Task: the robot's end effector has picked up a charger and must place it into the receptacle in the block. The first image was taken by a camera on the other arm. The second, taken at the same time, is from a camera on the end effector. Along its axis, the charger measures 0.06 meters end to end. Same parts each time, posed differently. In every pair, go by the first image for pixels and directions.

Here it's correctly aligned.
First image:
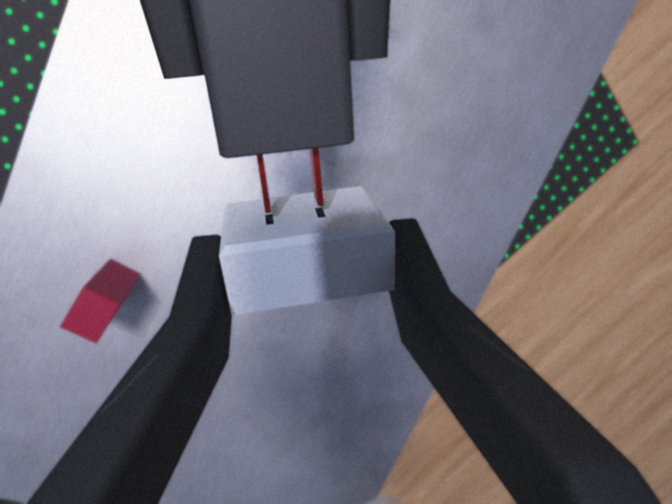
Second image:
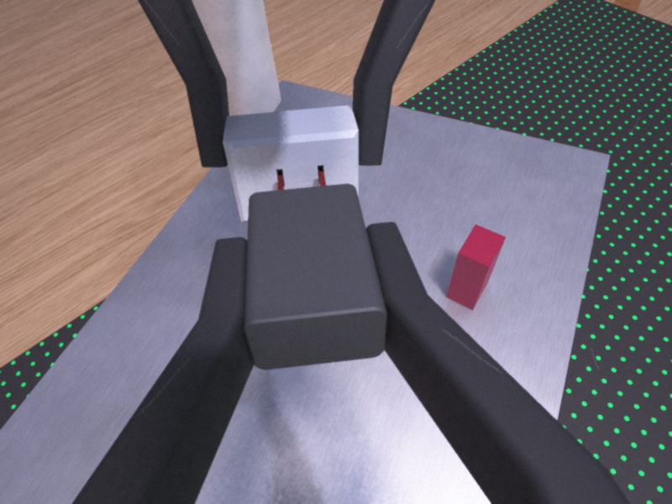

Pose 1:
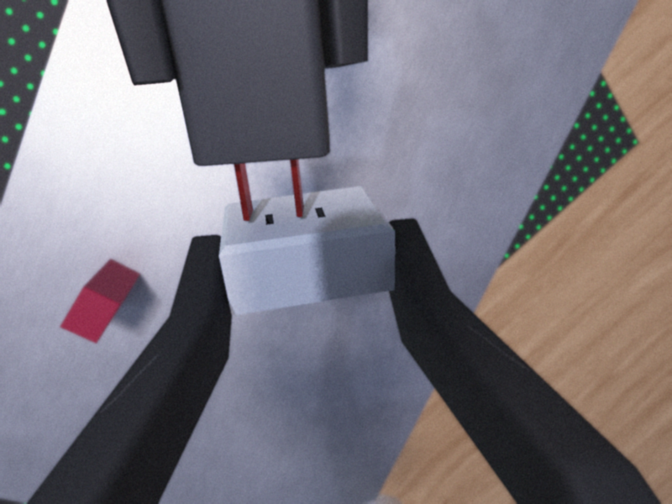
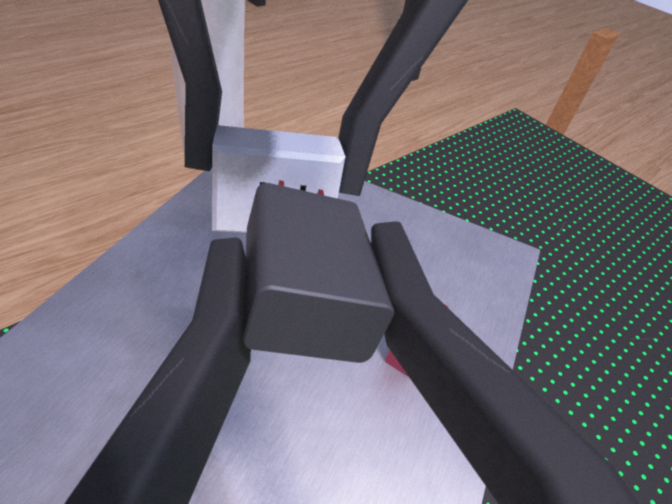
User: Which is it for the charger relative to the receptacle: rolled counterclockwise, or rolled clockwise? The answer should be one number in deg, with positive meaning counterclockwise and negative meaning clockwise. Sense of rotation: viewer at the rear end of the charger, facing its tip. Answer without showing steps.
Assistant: -9

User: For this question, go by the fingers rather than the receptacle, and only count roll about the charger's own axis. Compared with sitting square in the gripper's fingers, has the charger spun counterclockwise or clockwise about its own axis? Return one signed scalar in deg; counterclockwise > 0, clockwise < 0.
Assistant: -21

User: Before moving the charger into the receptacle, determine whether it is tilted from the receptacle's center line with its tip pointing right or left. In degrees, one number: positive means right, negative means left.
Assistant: 0

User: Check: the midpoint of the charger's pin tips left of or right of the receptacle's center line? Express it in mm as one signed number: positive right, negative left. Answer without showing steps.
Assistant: -5

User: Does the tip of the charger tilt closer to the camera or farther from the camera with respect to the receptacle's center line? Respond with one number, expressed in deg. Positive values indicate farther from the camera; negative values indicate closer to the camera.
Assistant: 0

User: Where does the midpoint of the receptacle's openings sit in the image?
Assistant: (294, 215)

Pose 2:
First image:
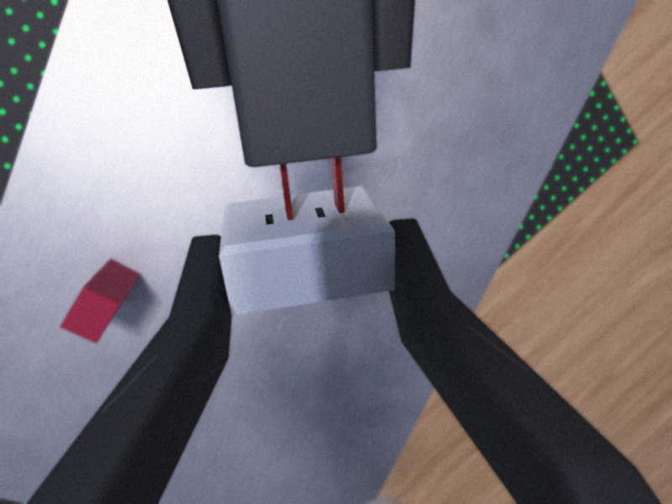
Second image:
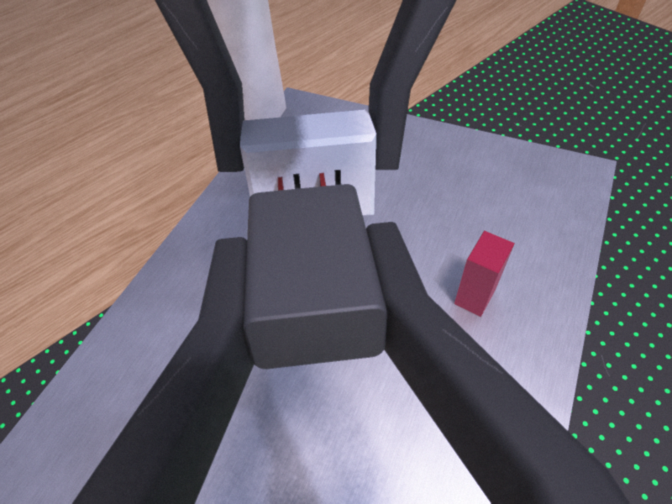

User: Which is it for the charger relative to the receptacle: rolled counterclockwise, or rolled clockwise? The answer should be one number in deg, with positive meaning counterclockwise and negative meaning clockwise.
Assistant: 0

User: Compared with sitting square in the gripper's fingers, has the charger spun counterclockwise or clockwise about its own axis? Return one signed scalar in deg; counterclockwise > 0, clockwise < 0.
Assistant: 0

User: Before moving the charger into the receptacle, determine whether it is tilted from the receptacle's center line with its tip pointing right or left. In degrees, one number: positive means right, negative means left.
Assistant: 0

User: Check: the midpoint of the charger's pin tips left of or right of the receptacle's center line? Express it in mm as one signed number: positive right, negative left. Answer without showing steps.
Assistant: 5

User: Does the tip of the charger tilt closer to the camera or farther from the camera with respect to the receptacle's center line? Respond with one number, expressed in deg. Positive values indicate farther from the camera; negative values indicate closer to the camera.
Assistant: 0

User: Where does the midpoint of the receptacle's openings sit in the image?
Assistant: (294, 215)

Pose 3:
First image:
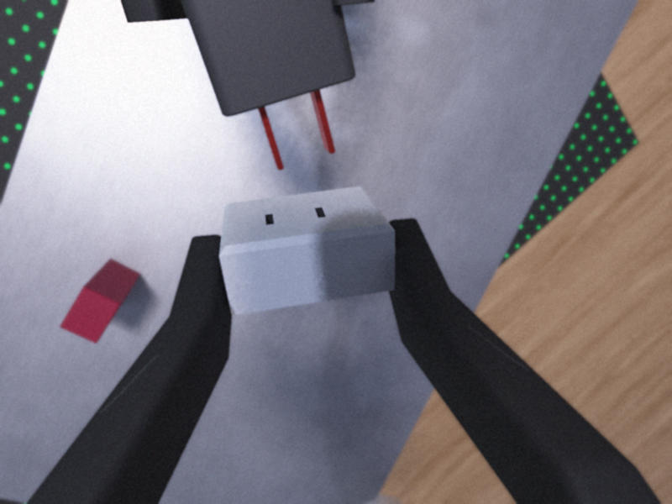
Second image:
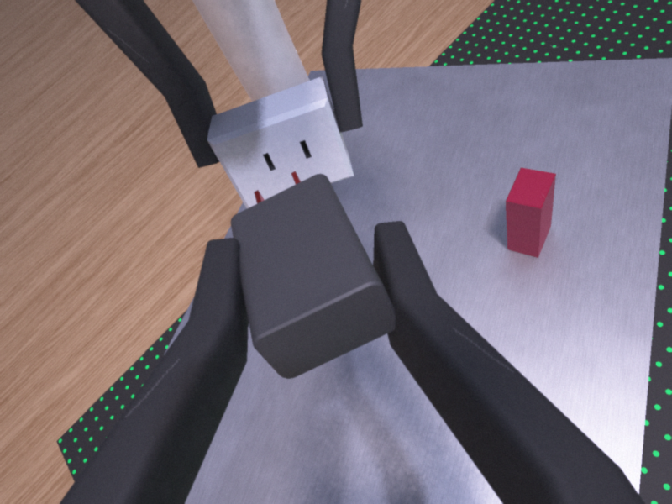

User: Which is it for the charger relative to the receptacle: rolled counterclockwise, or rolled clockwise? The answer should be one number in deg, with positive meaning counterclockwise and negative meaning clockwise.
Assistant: 3

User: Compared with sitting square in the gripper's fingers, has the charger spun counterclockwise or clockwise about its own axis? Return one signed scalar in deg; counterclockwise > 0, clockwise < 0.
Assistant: 19

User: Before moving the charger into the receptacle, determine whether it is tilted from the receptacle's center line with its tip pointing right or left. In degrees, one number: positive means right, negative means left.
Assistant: 10

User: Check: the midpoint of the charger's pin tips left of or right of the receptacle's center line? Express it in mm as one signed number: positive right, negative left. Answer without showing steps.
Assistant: 4

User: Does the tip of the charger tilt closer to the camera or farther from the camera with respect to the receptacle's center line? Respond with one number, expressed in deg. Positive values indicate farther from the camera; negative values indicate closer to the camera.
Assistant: 1

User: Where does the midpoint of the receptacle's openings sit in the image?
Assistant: (294, 215)

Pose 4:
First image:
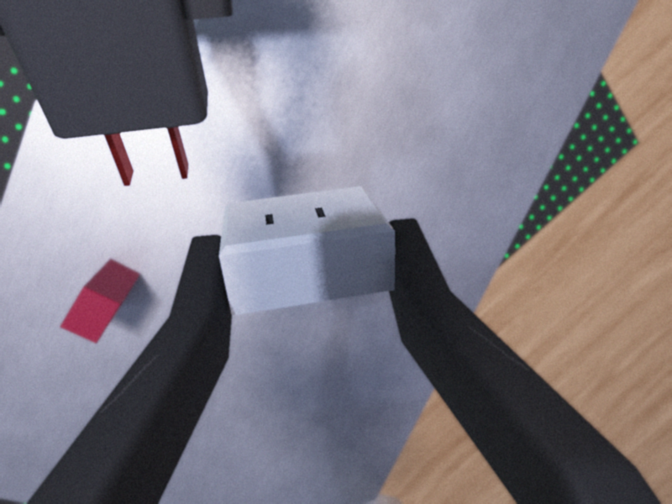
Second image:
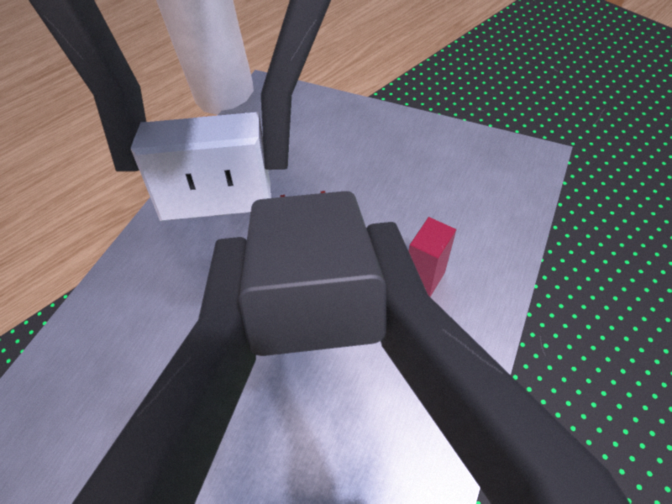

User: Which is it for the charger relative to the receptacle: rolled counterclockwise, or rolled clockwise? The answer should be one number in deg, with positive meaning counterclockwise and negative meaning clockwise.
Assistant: 0

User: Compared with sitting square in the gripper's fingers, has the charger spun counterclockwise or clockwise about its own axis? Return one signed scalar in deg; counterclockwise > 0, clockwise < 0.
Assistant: 0

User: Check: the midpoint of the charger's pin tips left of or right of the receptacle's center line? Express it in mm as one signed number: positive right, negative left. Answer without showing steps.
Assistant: -30

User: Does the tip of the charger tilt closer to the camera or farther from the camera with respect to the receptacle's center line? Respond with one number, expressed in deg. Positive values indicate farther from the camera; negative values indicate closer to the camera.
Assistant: 15

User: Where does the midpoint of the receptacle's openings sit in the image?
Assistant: (294, 215)

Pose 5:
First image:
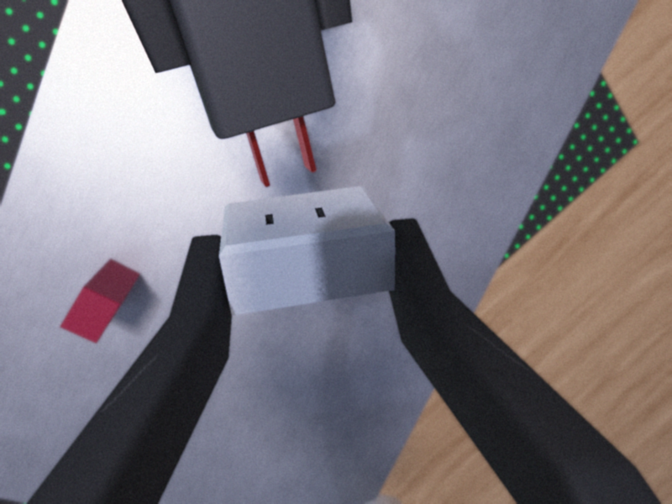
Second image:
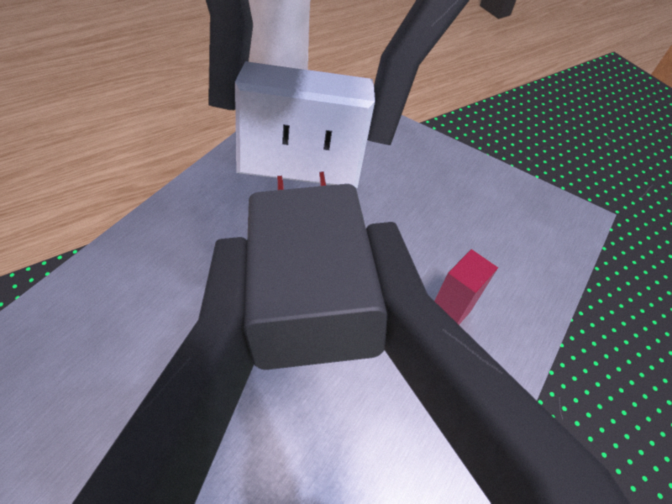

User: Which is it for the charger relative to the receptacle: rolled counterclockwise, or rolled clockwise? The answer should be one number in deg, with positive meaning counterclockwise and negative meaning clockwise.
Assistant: 10

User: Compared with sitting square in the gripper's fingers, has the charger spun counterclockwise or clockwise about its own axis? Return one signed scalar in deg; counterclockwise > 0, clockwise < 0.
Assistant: 0

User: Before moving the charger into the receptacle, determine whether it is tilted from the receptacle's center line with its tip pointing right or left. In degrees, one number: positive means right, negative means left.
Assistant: 8

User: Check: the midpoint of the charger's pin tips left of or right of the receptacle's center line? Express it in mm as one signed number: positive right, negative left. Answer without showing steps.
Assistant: 0

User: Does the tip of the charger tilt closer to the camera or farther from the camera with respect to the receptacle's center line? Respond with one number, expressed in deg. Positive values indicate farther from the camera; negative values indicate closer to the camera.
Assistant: 0

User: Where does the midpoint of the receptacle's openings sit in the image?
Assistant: (294, 215)
